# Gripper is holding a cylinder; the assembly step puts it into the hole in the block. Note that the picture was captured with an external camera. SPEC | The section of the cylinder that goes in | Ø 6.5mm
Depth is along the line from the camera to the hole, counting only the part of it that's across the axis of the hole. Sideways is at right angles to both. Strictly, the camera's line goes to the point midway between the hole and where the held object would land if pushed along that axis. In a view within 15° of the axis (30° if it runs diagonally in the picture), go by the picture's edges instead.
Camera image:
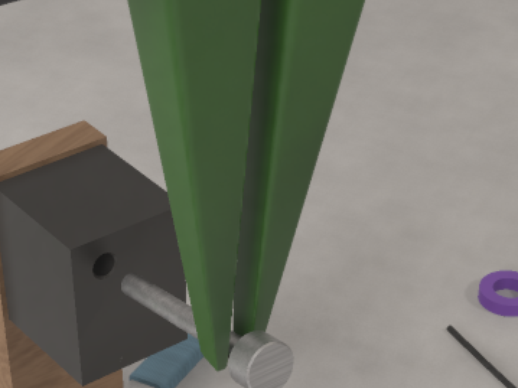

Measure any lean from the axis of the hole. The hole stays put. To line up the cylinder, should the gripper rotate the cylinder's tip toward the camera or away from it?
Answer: Rotate the tip 9° toward the camera.
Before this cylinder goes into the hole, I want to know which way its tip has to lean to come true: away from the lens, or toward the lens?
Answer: Toward the lens
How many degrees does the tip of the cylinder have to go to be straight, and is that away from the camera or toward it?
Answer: 9°, toward the camera
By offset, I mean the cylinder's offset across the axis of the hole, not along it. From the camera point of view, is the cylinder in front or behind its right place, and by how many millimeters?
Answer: Behind, 3 mm
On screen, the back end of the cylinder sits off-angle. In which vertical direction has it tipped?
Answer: Up
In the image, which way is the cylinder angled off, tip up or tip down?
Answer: Tip down
